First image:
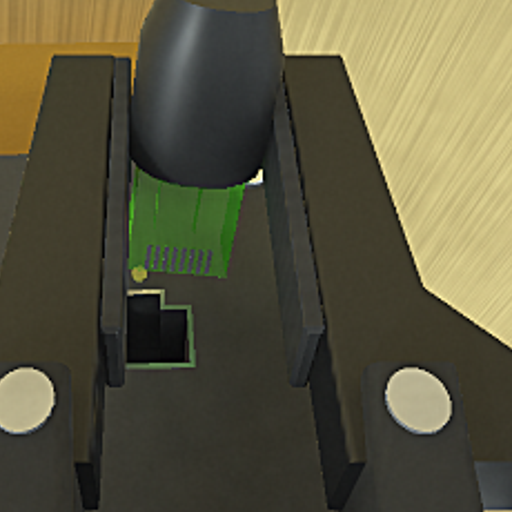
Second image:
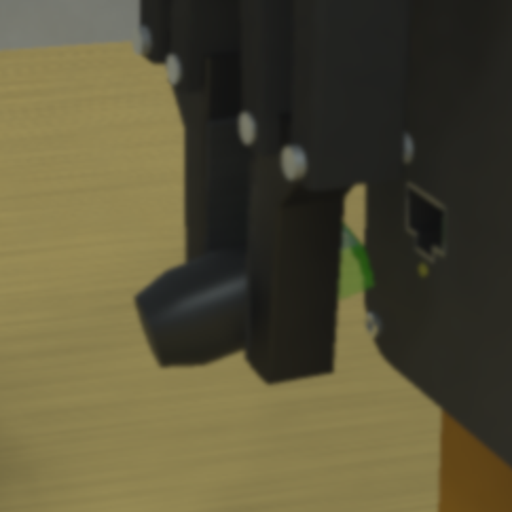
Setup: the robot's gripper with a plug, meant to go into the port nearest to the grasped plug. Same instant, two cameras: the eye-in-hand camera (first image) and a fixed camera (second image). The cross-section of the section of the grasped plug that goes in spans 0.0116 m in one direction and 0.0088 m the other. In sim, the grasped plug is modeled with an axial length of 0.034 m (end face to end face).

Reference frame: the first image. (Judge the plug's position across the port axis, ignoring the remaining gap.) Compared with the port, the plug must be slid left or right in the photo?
Left

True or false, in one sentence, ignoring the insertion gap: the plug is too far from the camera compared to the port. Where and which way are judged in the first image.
True, it is too far from the camera.

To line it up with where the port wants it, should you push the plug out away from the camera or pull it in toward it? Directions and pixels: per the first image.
Pull in

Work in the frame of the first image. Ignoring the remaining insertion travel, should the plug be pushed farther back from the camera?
No.

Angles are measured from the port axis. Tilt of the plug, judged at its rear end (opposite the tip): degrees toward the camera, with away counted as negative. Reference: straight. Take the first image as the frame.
-16°

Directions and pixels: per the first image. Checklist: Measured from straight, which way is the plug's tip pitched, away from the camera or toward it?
The tip is pitched 16° toward the camera.

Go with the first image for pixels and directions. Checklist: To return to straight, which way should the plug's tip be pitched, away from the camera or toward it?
The tip should be pitched 16° away from the camera.

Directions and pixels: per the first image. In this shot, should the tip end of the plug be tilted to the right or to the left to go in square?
It should be tilted to the right.

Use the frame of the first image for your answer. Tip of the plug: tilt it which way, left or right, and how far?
7° to the right

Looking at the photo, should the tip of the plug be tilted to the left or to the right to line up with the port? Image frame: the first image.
To the right.
